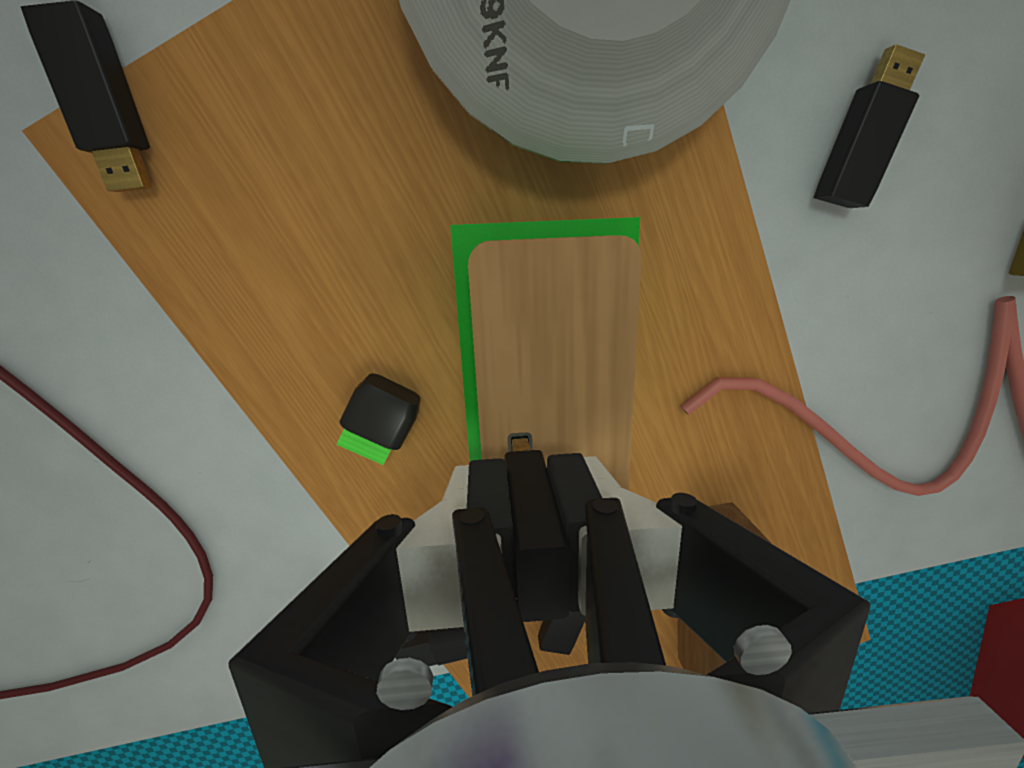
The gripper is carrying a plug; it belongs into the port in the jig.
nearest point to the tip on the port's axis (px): [520, 457]
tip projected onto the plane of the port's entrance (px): [520, 454]
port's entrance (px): [520, 455]
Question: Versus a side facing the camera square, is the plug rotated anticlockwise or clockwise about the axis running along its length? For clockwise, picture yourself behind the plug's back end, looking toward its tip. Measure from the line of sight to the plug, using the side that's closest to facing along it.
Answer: clockwise
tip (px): [520, 457]
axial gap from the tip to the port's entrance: 0.0015 m
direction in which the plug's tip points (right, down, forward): [-0.07, -0.32, 0.94]
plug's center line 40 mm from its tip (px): [537, 552]
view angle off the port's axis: 29°
